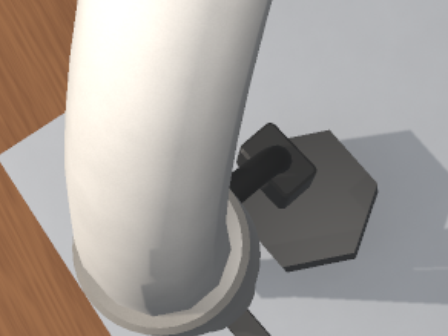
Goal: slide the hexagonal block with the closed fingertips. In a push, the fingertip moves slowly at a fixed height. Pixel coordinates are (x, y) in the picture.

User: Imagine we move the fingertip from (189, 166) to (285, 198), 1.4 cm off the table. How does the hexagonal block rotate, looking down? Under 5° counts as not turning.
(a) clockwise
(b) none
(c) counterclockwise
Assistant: b
